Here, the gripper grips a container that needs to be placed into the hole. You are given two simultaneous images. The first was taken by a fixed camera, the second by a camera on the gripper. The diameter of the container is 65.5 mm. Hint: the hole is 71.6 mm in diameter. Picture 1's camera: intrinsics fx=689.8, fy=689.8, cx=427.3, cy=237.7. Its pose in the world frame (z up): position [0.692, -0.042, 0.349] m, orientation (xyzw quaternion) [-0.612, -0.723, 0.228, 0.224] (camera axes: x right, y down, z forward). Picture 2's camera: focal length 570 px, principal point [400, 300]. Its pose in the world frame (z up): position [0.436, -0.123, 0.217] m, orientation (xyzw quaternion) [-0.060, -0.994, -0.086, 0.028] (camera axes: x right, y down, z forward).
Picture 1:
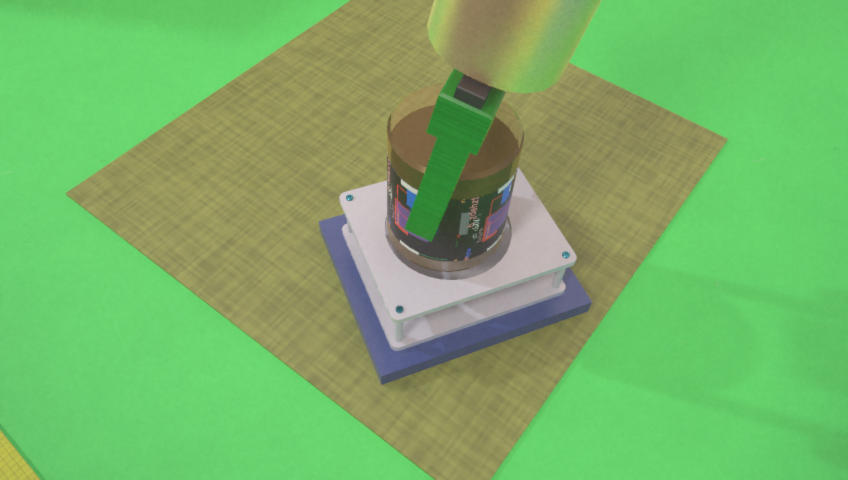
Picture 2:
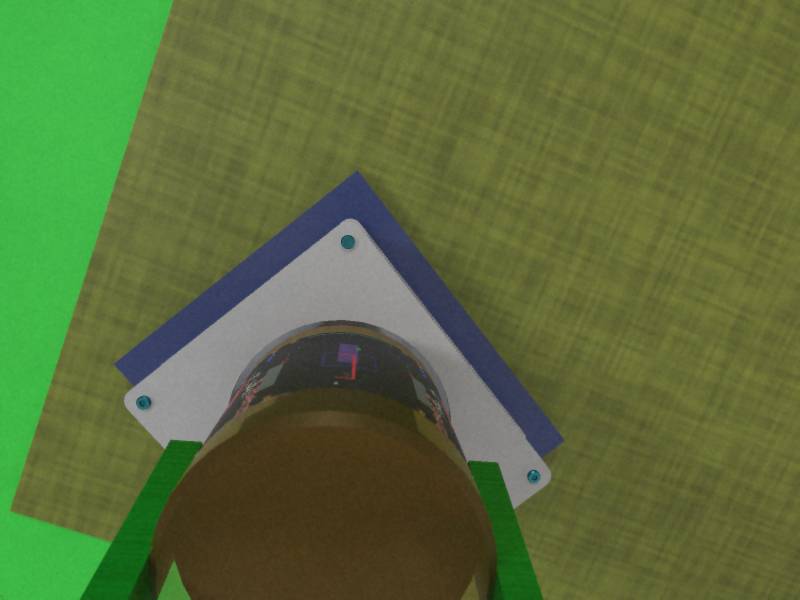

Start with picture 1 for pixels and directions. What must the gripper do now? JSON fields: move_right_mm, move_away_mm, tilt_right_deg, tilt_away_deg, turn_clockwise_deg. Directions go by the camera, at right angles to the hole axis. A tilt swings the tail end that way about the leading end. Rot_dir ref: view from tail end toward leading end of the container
{"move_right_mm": 1.8, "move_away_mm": -0.5, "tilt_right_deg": 0, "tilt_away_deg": 0, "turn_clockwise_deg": 0}
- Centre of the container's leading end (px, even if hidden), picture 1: [445, 225]
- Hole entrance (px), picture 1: [448, 227]
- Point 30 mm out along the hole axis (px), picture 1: [452, 192]
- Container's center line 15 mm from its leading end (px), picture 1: [447, 208]
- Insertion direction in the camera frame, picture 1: [-0.05, 0.60, 0.80]
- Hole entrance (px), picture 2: [340, 429]
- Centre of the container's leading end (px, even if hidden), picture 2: [340, 424]
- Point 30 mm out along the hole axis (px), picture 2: [335, 474]
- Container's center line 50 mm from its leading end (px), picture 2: [332, 507]
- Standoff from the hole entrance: 0 mm
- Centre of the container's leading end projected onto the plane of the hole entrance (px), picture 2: [340, 424]
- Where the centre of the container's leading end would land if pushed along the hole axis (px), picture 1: [445, 226]
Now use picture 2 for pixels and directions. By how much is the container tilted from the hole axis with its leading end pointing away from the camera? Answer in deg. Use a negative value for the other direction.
0.0
